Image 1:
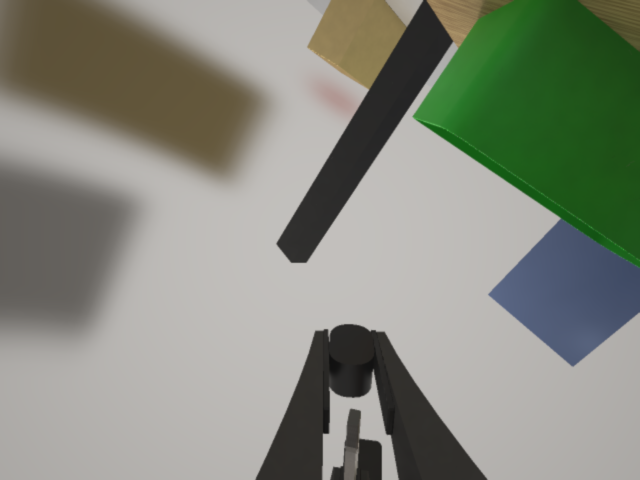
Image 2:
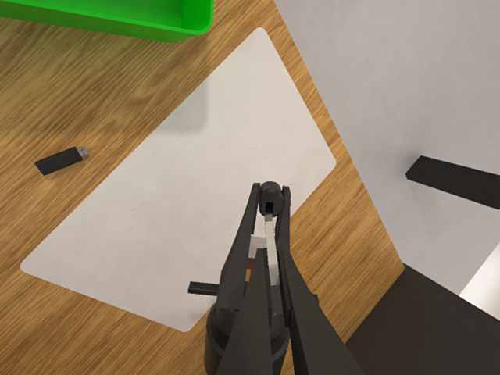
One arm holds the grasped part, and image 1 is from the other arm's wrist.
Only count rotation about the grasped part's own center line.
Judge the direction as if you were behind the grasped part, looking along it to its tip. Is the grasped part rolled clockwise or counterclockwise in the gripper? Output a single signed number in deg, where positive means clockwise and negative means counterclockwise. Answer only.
-7

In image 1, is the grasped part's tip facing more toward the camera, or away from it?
toward
